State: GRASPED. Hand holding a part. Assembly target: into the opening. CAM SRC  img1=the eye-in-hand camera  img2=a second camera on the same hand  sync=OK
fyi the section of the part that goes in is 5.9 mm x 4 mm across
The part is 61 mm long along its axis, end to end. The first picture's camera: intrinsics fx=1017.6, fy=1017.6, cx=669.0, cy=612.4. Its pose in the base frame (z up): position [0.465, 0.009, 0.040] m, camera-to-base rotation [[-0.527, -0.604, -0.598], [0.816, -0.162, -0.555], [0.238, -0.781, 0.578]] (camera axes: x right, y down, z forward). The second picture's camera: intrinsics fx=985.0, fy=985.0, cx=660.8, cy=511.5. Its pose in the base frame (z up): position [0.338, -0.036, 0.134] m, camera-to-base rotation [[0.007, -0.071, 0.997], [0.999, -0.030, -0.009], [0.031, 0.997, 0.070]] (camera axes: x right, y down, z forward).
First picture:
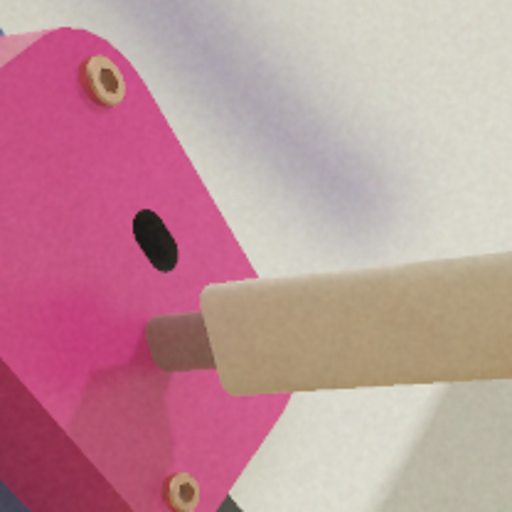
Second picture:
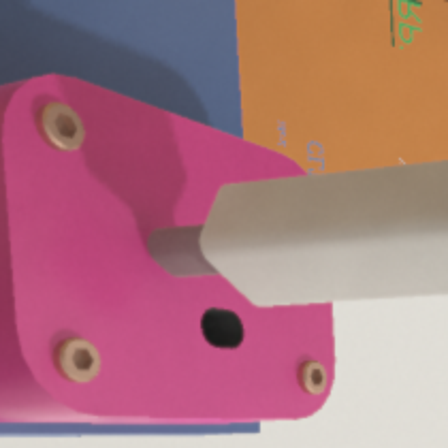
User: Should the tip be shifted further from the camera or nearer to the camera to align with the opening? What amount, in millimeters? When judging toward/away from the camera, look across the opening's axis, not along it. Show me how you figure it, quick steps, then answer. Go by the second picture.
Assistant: The second picture: tip at (167, 253), opening at (222, 328)
The first picture: tip at (162, 344), opening at (156, 241)
Let g be the gap along the axis, d the offset away from the second picture's camera, and s the offset downward in the second picture
s ≈ -8.8 mm
In the second picture it looks -4.1 mm out along the axis: 0.72 g + 0.7 d + 0.03 s = -4.1
In the first picture it looks -1.7 mm out along the axis: 0.73 g - 0.46 d + 0.51 s = -1.7
Solving: g = 0.2 mm, d = -5.7 mm
=> Further, 5.7 mm
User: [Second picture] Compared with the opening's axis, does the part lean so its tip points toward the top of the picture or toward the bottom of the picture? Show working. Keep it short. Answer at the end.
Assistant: Tip at (167, 253)
30 mm back along its center line: (405, 233)
If it were straight, that would be at (398, 223)
The difference has a component of 10.2 px toward the bottom of the picture
At about 10.68 px/mm, that's 10.2 / 10.68 = 1.0 mm
Its back end leans asin(1.0 / 30) = 2° that way, so its tip points toward the top of the picture
=> Up
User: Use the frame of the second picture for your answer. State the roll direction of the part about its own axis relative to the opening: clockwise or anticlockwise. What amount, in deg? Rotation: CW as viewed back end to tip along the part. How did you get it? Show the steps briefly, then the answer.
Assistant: Across its tip, its midline runs from (161, 267) to (174, 238)
Matched to the opening, that would run from (168, 271) to (166, 234)
So it's rolled about 29° clockwise
=> Clockwise, 29°
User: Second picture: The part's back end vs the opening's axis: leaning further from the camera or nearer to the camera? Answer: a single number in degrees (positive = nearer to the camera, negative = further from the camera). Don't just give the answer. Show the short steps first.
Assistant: If it were straight, the part would be seen about 44° from end-on
It's seen about 46° from end-on
Its back end leans 46 - 44 = 2° further from the camera, so its tip points nearer to the camera
=> -2
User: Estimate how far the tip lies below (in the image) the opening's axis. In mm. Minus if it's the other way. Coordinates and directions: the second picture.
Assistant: -8.8
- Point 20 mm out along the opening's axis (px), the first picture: (317, 230)
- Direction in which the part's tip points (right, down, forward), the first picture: [-0.95, -0.02, 0.32]
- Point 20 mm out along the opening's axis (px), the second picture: (364, 315)
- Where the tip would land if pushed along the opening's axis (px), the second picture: (165, 253)
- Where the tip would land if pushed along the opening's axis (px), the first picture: (160, 344)
